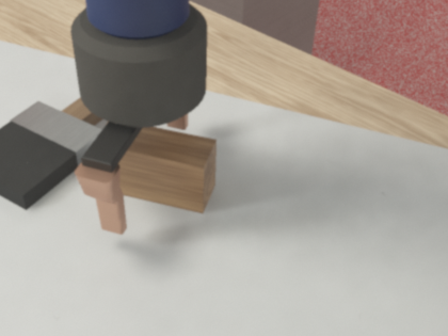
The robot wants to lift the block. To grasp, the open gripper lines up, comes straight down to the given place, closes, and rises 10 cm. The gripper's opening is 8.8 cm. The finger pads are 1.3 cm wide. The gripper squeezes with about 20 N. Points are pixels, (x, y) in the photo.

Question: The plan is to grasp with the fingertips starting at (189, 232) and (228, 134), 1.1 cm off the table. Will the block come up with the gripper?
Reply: Yes
